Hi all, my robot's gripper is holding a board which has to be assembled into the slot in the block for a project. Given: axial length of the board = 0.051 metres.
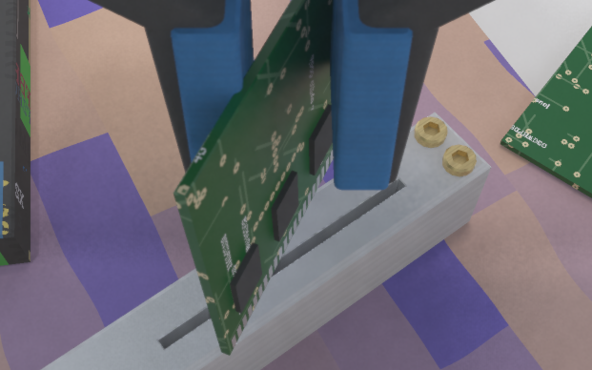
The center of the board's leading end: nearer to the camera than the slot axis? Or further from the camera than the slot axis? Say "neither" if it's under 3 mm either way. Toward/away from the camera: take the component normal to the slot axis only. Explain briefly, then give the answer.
Leading end at [297, 217], slot at [287, 259]
Gap along the axis ≈ 12.3 mm
Pushed straight in, it lands at [297, 249]
Its miss has a component of 10.0 px further from the camera
Scale that way ≈ 4.59 px/mm
Offset = 10.0 / 4.59 = 2.2 mm
So: neither

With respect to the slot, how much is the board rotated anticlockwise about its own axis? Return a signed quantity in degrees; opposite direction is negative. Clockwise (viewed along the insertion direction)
28

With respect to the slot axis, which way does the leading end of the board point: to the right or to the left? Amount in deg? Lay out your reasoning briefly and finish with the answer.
Leading end at [297, 217]
50 mm back along its center line: [289, 16]
If it were straight, that would be at [301, 16]
The difference has a component of 12.0 px to the left
At about 8.02 px/mm, that's 12.0 / 8.02 = 1.5 mm
Its top leans asin(1.5 / 50) = 2° that way, so its leading end points to the right
So: 2° right

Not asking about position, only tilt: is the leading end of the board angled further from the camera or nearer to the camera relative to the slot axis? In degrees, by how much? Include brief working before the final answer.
If it were straight, the board would be seen about 30° from end-on
It's seen about 30° from end-on
Its top leans 30 - 30 = 0°
So: 0°

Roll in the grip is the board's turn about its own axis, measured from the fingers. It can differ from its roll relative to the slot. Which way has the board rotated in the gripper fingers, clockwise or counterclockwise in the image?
Clockwise

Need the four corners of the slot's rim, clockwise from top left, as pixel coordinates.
[159, 338], [397, 178], [404, 186], [165, 347]
